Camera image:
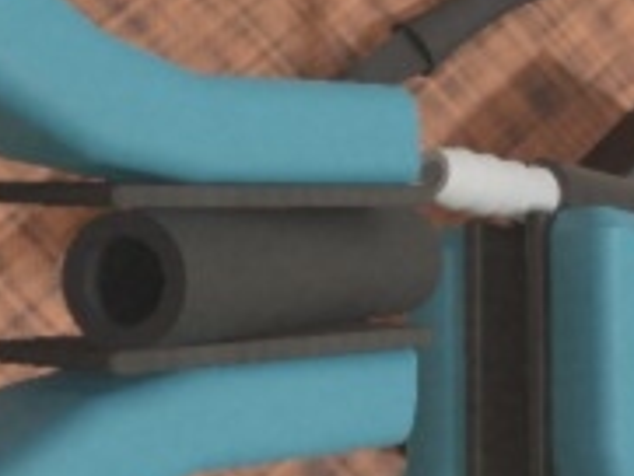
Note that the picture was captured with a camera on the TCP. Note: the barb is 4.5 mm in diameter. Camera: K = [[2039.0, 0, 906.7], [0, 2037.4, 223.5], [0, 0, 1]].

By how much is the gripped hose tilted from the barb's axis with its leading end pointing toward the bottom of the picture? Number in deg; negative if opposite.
-6

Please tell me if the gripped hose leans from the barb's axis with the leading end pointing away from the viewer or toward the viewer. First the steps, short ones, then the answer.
Leading end at (394, 258)
20 mm back along its center line: (225, 272)
If it were straight, that would be at (173, 222)
The difference has a component of 53.7 px toward the viewer
At about 12.87 px/mm, that's 53.7 / 12.87 = 4.2 mm
Its back end leans asin(4.2 / 20) = 12° that way, so its leading end points away from the viewer
=> Away

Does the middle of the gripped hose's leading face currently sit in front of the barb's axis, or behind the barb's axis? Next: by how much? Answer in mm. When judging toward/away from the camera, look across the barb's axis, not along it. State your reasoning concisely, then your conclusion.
Leading end at (394, 258), barb at (430, 173)
Gap along the axis ≈ 6.6 mm
Pushed straight on, it lands at (454, 268)
Its miss has a component of 42.8 px toward the viewer
Scale that way ≈ 11.29 px/mm
Offset = 42.8 / 11.29 = 3.8 mm
=> In front, 3.8 mm
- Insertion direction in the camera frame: [0.42, 0.12, 0.90]
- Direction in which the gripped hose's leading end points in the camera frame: [0.25, -0.02, 0.97]
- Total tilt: 14 degrees
